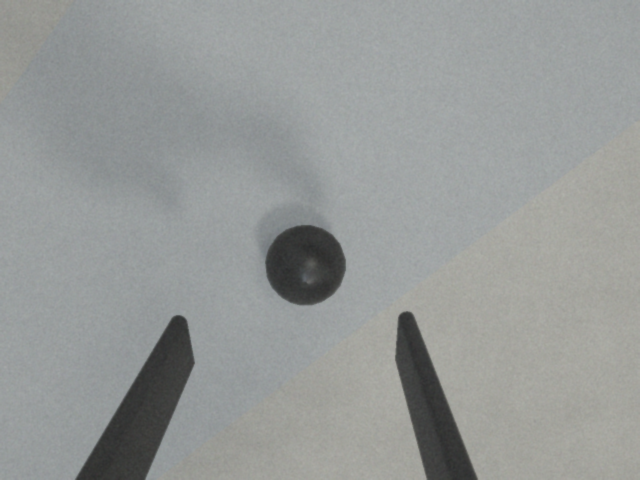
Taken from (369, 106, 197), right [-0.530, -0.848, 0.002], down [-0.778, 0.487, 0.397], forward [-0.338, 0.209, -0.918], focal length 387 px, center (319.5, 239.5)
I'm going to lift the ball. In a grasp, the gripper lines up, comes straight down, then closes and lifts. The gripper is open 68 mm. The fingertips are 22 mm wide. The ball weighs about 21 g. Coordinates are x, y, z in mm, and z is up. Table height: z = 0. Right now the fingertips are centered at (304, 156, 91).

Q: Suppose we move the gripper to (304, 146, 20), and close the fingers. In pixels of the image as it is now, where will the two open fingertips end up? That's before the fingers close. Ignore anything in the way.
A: (251, 242) and (388, 239)

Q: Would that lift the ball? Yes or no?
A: Yes
